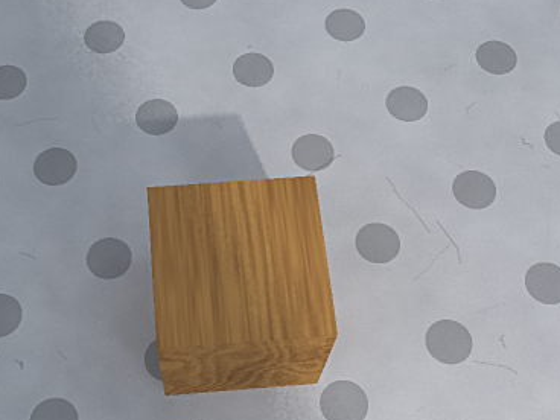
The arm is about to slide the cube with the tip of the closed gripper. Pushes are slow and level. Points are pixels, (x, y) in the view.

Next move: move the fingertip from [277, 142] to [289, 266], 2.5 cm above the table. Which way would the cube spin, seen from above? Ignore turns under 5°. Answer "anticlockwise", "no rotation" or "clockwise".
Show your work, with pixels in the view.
In the view, it goes mostly down.
The center of mass is at [236, 290]. Projected to the push's height, it's at [236, 296].
The push's line passes right of the center of mass.
Pushing down, right of the center of mass, turns it clockwise.
Answer: clockwise
